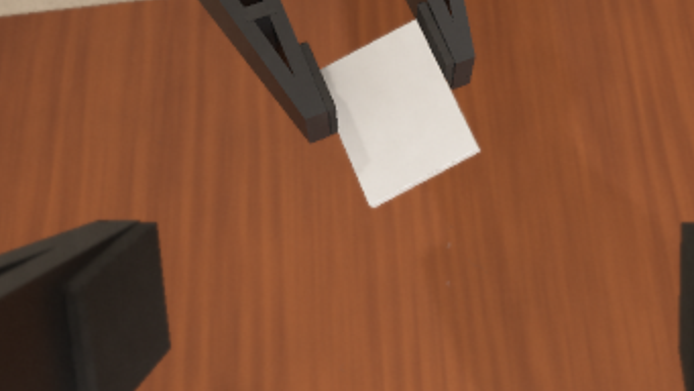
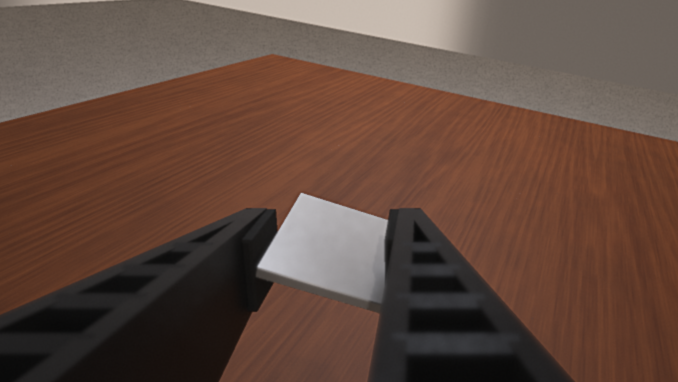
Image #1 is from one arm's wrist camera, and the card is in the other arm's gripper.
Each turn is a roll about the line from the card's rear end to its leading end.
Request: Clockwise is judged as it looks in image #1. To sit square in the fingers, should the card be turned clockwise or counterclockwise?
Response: clockwise

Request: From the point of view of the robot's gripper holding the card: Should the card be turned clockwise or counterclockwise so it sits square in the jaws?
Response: counterclockwise

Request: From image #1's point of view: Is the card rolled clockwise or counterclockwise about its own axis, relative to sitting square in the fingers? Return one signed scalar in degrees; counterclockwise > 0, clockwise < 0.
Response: +19

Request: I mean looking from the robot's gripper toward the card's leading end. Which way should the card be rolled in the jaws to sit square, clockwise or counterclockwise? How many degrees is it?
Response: 19° counterclockwise
